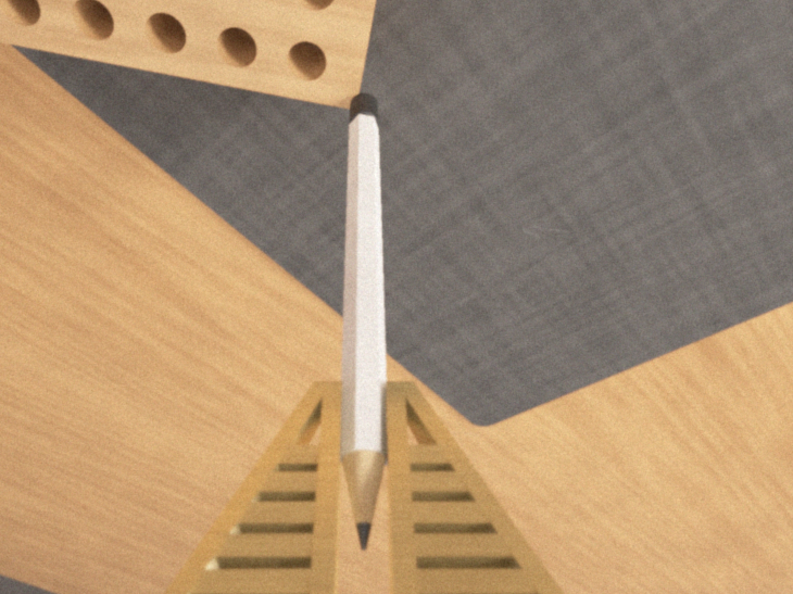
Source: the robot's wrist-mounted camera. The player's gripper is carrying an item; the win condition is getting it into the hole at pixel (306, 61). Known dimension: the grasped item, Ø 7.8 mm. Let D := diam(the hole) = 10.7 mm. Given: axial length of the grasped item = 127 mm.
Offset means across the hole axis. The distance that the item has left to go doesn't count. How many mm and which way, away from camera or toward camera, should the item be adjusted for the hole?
8.2 mm toward the camera.
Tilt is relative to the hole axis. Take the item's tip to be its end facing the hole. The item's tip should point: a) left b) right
b
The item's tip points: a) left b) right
a
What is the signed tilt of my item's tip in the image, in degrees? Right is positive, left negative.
-3°
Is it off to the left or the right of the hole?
right
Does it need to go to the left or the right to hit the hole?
left
